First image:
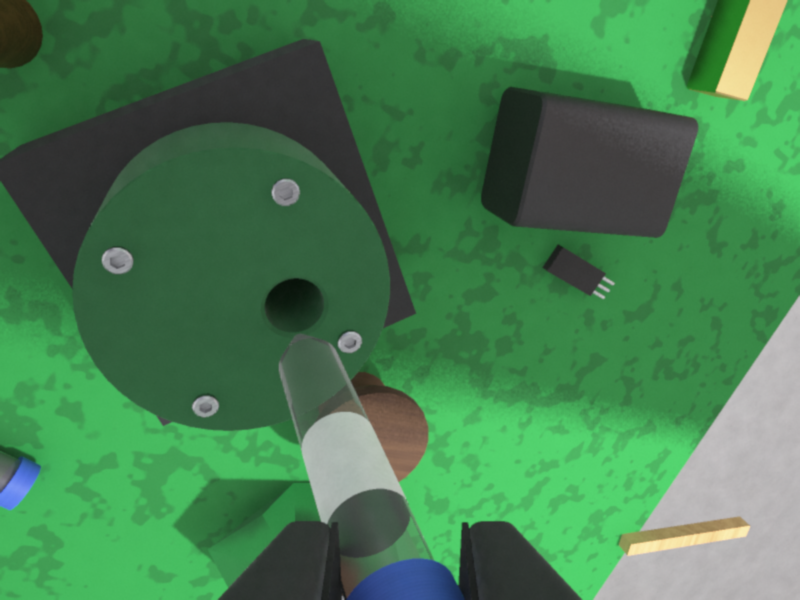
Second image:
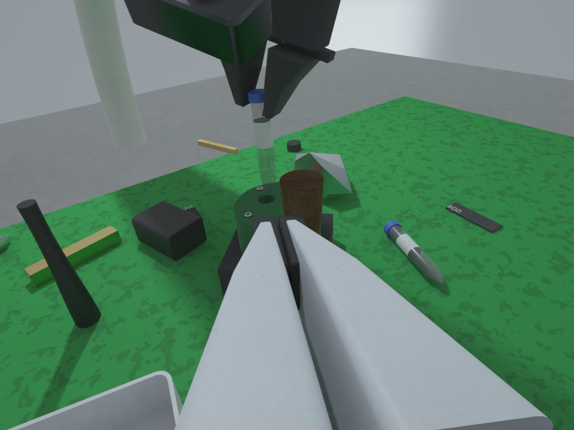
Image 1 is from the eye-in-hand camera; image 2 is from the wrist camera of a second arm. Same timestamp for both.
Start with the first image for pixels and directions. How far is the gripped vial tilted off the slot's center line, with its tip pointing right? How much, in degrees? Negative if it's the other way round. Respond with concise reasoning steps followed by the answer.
Tip at [299, 339]
50 mm back along its center line: [348, 469]
If it were straight, that would be at [341, 467]
The difference has a component of 6.2 px right
At about 5.76 px/mm, that's 6.2 / 5.76 = 1.1 mm
Its rear end leans asin(1.1 / 50) = 1° that way, so its tip points left
Final answer: -1
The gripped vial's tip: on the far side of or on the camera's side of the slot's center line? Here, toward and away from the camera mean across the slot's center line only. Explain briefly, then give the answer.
The first image: tip at [299, 339], slot at [295, 307]
The second image: tip at [269, 191], slot at [266, 198]
Let g be the gap along the axis, d the offset away from the first image's camera, and s the offset to the right in the first image
s ≈ -1.5 mm
In the first image it looks 7.9 mm out along the axis: 0.43 g + 0.9 d + 0.01 s = 7.9
In the second image it looks 6.2 mm out along the axis: 0.86 g + 0.48 d + 0.18 s = 6.2
Solving: g = 3.6 mm, d = 7.1 mm
Final answer: Far side
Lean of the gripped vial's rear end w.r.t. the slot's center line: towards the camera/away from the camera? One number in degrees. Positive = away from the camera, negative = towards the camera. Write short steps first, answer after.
If it were straight, the gripped vial would be seen about 28° from end-on
It's seen about 29° from end-on
Its rear end leans 29 - 28 = 1° away from the camera, so its tip points towards the camera
Final answer: 1
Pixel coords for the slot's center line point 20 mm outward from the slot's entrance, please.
[308, 344]
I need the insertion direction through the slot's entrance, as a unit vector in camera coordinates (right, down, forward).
[-0.29, -0.39, 0.87]
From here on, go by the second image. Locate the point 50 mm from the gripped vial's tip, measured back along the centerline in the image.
[263, 136]
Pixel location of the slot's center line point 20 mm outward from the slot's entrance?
[264, 178]
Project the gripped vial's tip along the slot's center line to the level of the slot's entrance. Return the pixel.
[270, 194]
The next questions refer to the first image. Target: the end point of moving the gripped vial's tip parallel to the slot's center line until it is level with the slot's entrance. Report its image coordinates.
[297, 333]
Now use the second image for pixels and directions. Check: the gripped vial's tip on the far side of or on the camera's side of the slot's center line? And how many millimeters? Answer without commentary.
Far side, 6.2 mm
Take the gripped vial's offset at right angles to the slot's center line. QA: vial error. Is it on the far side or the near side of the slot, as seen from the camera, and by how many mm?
Far side, 6.2 mm
